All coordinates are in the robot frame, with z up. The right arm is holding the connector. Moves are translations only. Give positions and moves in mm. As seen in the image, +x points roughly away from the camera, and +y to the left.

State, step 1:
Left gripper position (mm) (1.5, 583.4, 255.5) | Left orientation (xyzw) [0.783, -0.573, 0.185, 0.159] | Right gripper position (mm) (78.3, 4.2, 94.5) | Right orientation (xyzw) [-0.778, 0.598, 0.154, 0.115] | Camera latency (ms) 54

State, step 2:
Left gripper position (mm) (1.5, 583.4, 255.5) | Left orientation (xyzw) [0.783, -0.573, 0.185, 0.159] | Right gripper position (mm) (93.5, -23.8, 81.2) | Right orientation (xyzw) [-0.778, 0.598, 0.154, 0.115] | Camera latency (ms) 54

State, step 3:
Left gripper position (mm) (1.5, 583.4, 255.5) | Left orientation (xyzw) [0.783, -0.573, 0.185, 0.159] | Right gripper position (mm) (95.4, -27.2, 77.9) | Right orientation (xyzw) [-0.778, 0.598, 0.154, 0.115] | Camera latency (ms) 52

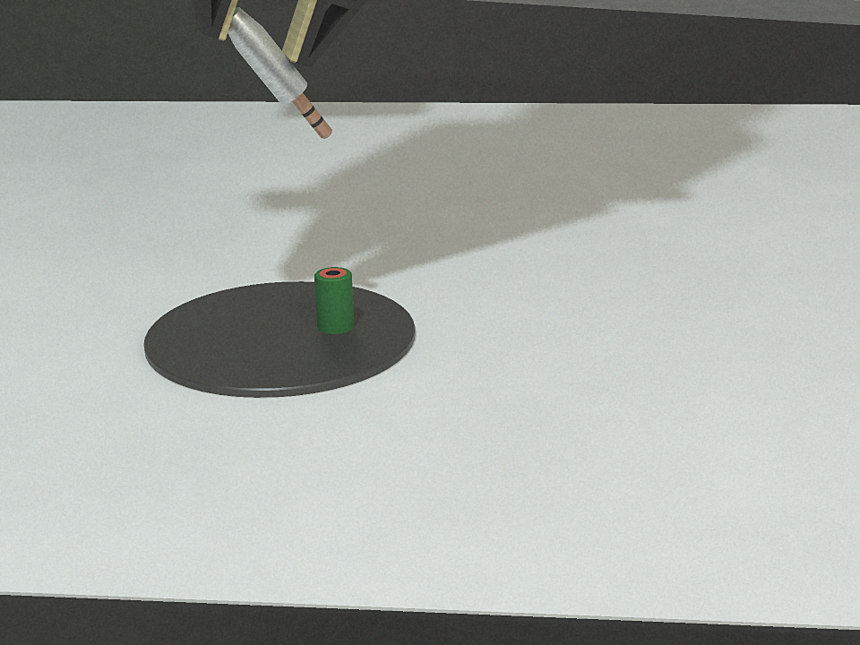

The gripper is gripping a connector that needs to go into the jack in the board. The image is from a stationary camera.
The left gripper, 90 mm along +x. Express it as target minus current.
(90.0, 0.0, 0.0)
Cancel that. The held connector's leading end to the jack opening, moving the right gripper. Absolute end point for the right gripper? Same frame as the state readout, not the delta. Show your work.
Now at (95.4, -27.2, 77.9)
Move by (-0.1, 0.5, -36.6)
x: 95.4 - 0.1 = 95.3
y: -27.2 + 0.5 = -26.7
z: 77.9 - 36.6 = 41.3
So: (95.3, -26.7, 41.3)
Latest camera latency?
52 ms
